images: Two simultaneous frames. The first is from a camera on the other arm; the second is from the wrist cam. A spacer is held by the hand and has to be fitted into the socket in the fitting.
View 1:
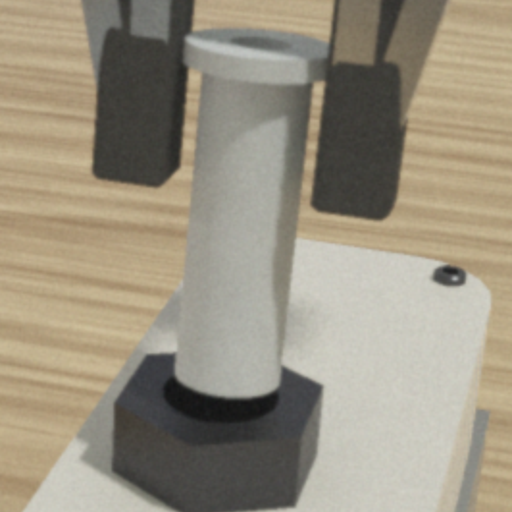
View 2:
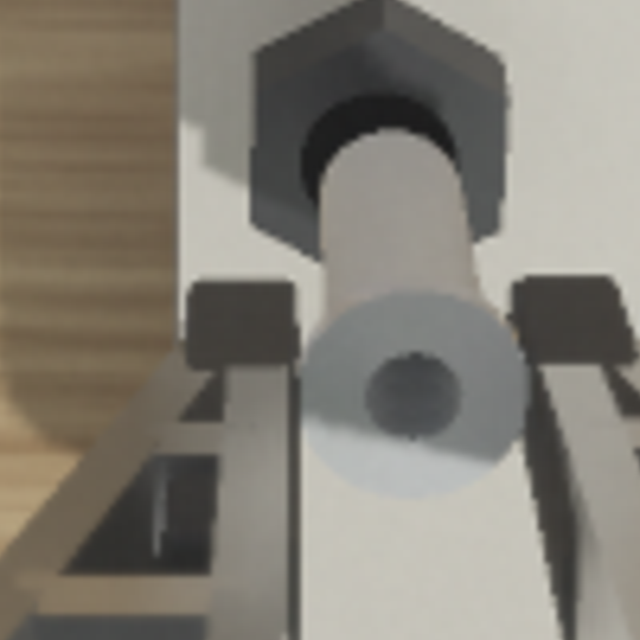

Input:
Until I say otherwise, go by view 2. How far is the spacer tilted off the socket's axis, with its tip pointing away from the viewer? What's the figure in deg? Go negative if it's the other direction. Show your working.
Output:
If it were straight, the spacer would be seen about 27° from end-on
It's seen about 21° from end-on
Its tail end leans 27 - 21 = 6° toward the viewer, so its tip points away from the viewer
Answer: 6
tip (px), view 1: (227, 375)
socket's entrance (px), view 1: (220, 393)
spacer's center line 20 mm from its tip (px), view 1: (248, 167)
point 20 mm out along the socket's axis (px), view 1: (233, 196)
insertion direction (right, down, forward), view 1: [-0.03, 0.90, 0.44]
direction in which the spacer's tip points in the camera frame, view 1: [-0.07, 0.93, 0.36]
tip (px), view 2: (390, 197)
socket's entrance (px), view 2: (378, 164)
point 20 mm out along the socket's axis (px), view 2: (386, 306)
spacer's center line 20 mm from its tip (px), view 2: (404, 316)
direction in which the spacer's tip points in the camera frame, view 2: [-0.03, -0.21, 0.98]
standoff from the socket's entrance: 2.7 mm
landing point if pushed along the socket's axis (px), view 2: (389, 180)
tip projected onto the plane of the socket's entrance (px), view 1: (225, 401)
